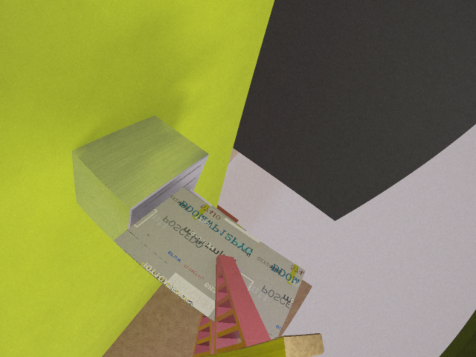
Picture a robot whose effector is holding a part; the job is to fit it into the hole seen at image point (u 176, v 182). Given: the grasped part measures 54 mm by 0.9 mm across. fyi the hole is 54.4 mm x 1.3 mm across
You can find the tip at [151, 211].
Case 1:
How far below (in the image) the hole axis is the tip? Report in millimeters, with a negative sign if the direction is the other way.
21.2
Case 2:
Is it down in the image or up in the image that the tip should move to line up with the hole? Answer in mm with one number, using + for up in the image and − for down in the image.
21.2
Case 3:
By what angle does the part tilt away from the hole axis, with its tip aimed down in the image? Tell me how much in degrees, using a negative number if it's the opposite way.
1
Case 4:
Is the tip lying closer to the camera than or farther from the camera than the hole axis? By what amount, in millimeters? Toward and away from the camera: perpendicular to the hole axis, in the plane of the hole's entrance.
closer, 18.5 mm
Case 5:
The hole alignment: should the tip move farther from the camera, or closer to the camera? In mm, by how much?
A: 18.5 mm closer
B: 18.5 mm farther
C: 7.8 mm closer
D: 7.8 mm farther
B
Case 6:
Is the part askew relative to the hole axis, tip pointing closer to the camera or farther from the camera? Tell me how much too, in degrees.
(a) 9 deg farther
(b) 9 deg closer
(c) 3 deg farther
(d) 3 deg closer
c
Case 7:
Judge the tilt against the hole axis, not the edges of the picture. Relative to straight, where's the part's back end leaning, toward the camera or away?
It's leaning toward the camera.
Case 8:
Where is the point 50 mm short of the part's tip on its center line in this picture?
[229, 269]
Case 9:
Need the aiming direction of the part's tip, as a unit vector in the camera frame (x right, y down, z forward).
[-0.82, -0.54, 0.18]
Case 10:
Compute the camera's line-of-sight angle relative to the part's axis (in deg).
68 deg
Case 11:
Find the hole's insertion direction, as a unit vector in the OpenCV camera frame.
[-0.80, -0.58, 0.13]
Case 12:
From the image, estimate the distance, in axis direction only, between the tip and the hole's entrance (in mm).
5.1 mm
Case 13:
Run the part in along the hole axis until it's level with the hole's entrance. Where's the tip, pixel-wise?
[144, 205]
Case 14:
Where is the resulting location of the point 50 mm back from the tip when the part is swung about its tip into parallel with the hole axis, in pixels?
[228, 271]
